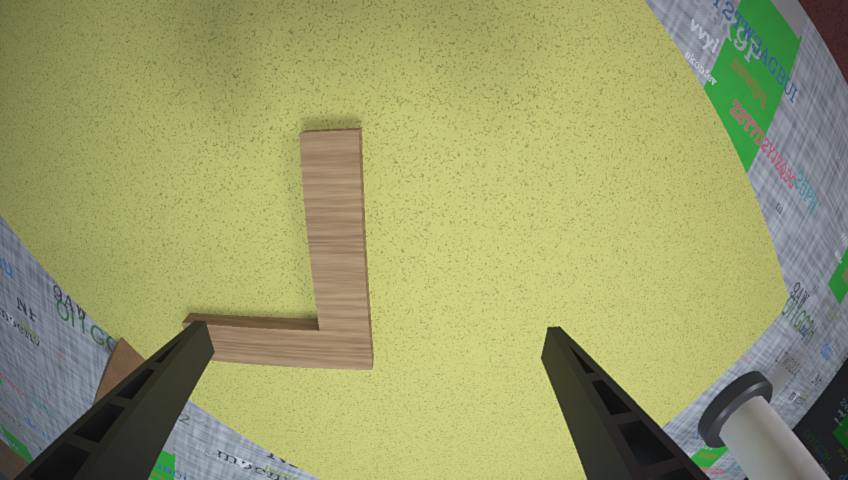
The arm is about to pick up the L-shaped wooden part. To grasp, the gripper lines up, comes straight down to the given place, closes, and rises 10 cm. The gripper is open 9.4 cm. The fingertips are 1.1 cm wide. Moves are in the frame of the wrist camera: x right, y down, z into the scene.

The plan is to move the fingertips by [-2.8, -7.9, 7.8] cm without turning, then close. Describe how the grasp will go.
It's held firmly, and lifts cleanly.
